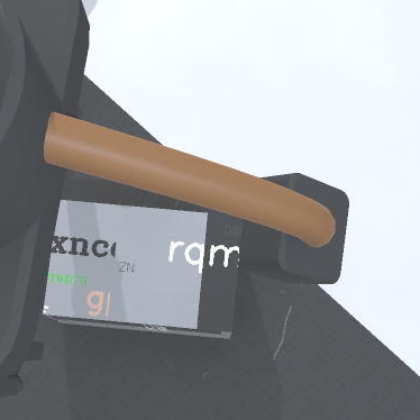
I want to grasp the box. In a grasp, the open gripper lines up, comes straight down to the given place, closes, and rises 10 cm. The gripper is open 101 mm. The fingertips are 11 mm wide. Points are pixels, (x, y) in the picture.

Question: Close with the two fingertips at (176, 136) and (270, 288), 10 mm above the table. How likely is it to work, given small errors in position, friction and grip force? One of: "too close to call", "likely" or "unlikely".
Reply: unlikely
